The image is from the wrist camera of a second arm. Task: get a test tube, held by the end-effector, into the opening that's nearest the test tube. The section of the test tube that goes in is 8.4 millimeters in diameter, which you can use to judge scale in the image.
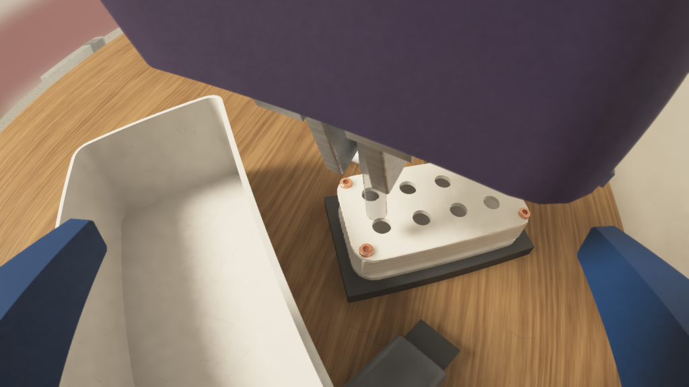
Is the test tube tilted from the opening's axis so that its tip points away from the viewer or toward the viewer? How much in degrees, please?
10 degrees toward
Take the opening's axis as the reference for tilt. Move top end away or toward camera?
toward
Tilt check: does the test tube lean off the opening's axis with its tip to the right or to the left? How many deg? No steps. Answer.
7 degrees right
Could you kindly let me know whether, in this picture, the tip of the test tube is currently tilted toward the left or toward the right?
The tip is tilted toward the right.
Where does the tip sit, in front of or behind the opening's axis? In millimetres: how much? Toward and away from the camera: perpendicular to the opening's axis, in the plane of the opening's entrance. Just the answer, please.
6.3 mm in front
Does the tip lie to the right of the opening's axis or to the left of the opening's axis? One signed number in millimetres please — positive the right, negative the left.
-2.6
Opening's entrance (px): [381, 225]
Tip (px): [376, 214]
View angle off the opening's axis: 36 degrees
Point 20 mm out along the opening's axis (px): [385, 196]
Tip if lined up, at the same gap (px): [384, 203]
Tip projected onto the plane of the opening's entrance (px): [374, 236]
